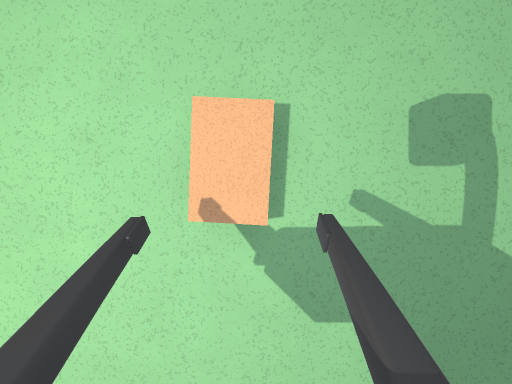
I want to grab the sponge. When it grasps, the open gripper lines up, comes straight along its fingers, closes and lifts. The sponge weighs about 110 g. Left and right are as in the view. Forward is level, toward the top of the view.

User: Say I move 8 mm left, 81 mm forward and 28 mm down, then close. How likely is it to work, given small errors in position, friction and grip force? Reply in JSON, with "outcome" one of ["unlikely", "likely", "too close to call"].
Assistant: {"outcome": "unlikely"}

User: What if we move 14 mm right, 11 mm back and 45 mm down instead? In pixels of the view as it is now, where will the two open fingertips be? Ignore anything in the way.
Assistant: (197, 226) and (319, 225)
